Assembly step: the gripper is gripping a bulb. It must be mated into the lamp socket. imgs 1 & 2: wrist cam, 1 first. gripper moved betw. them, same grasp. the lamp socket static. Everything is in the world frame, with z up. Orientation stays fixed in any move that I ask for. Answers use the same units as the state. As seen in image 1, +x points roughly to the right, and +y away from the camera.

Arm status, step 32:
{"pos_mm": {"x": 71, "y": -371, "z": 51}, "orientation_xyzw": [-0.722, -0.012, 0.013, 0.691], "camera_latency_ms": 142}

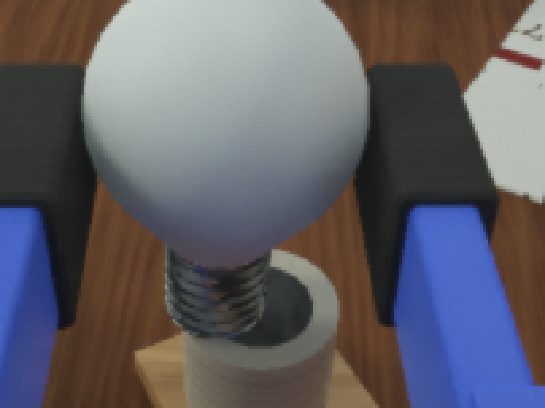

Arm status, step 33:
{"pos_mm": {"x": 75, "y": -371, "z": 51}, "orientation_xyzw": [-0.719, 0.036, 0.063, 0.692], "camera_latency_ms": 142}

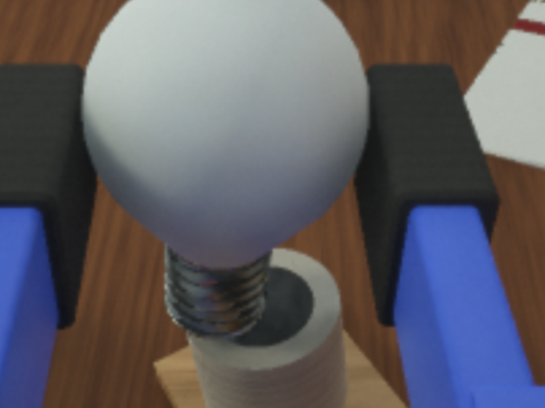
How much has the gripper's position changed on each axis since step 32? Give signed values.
{"x": 4, "y": 0, "z": 0}
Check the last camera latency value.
142 ms
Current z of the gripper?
51 mm
